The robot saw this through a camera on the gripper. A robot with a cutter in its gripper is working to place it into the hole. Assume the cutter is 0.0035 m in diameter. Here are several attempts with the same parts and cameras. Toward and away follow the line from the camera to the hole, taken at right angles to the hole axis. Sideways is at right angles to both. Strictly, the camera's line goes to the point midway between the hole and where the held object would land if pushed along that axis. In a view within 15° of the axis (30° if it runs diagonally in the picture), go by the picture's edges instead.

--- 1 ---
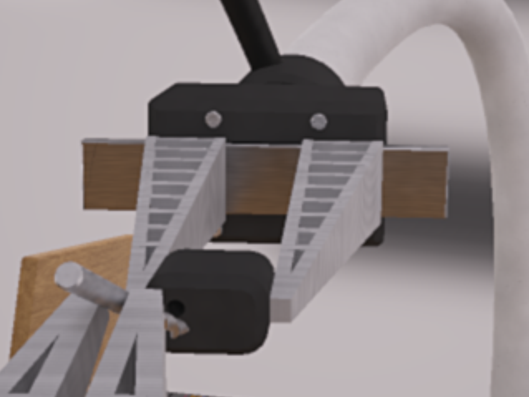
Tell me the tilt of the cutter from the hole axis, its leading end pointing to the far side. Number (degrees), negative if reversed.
26
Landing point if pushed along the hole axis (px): [190, 309]
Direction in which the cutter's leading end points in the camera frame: [0.05, 0.31, 0.95]

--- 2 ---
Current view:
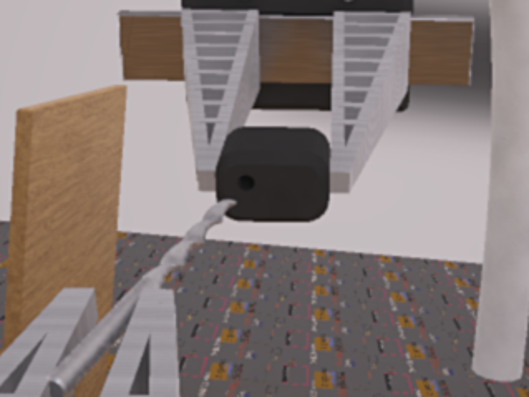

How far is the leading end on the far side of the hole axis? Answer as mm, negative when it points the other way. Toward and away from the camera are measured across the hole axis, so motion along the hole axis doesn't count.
-7.5
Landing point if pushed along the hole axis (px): [242, 148]
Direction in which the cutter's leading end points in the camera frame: [0.23, -0.31, 0.92]
